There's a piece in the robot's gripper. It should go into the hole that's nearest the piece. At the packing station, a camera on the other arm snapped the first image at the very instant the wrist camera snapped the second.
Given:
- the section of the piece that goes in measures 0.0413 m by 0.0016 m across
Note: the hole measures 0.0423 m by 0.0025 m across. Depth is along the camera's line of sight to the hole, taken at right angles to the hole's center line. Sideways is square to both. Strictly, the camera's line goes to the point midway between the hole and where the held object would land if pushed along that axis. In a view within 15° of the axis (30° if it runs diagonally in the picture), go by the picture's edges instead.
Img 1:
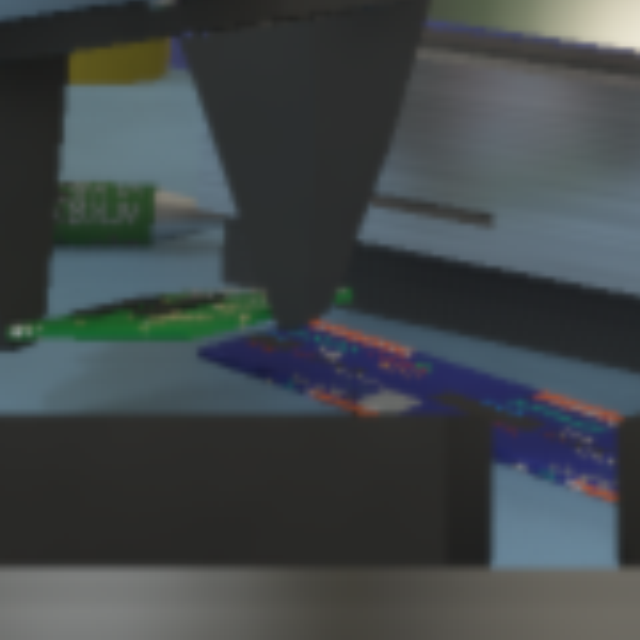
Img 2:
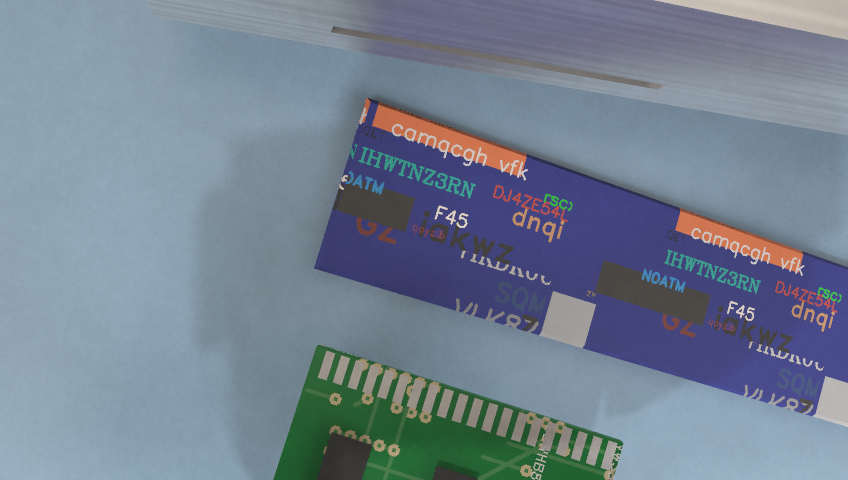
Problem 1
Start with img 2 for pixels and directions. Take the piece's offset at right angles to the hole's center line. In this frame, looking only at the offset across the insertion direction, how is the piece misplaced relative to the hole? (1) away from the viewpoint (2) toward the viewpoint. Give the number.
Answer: 1

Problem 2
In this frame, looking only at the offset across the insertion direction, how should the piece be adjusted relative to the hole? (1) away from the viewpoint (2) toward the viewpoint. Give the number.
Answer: 2

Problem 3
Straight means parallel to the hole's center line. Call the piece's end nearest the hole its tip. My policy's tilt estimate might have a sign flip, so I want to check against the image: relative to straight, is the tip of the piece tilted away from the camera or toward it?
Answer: The tip is tilted away from the camera.

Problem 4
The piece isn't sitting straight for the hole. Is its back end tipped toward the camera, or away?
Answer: Toward

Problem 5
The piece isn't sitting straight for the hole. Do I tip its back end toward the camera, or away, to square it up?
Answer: Away

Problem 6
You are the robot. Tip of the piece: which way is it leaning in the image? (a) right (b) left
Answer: a

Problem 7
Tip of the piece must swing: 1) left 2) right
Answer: 1

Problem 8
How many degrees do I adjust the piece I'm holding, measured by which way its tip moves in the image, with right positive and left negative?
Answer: -11.0°
